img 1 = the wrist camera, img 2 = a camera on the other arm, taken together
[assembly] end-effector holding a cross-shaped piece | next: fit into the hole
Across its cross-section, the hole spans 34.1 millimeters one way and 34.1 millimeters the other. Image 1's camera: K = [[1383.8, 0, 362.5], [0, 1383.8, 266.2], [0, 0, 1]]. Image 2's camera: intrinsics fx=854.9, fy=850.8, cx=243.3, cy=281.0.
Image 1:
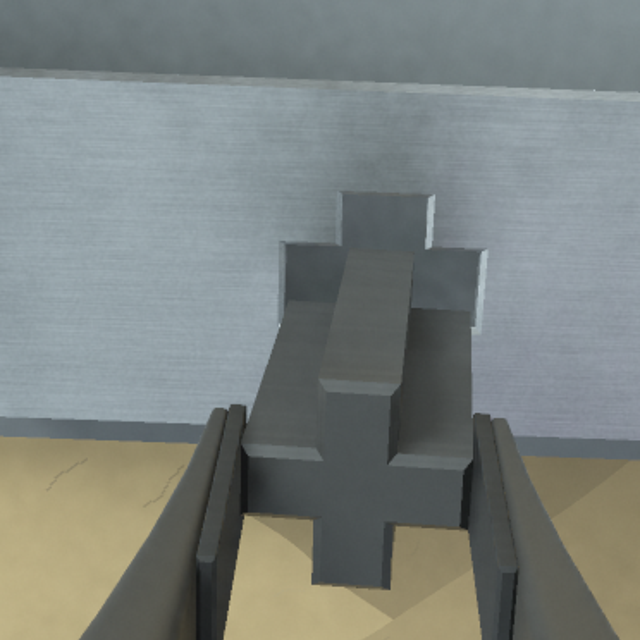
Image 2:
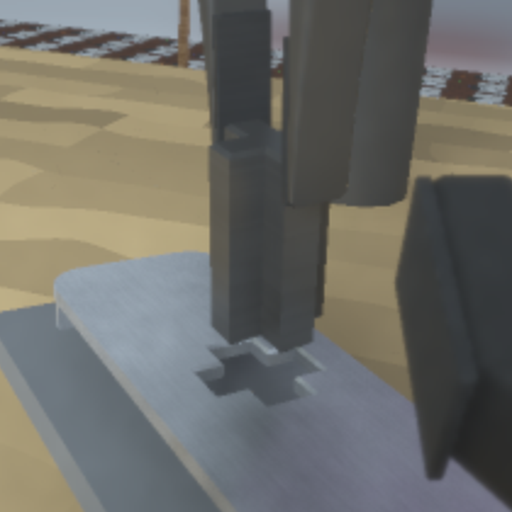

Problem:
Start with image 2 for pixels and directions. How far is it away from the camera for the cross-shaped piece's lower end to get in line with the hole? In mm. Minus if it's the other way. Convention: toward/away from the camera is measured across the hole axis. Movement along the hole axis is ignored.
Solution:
-0.3
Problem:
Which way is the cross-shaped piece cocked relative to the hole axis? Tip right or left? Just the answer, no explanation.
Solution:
right
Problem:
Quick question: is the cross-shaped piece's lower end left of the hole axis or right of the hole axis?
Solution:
right
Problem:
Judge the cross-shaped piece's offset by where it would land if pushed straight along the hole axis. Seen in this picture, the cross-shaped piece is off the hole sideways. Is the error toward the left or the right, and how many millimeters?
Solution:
Toward the right, 1.4 mm
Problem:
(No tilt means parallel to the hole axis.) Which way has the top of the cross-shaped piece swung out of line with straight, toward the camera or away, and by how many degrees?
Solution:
Toward the camera, 5.8°
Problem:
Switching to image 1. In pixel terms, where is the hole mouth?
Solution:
(381, 288)
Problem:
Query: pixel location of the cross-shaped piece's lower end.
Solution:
(378, 332)
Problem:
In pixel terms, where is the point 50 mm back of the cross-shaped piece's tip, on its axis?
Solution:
(357, 473)
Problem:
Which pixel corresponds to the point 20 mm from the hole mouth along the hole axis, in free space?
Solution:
(381, 341)
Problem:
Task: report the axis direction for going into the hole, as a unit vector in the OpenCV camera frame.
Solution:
[0.01, -0.41, 0.91]
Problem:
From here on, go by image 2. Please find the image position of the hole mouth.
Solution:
(259, 368)
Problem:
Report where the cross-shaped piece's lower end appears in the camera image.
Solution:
(267, 324)
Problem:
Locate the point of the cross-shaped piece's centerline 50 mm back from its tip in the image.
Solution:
(271, 157)
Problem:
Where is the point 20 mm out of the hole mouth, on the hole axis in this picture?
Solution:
(263, 306)
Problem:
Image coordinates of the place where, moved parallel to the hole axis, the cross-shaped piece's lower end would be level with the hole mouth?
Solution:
(264, 368)
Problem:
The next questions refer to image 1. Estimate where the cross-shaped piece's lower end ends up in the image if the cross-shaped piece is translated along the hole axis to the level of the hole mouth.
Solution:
(378, 295)
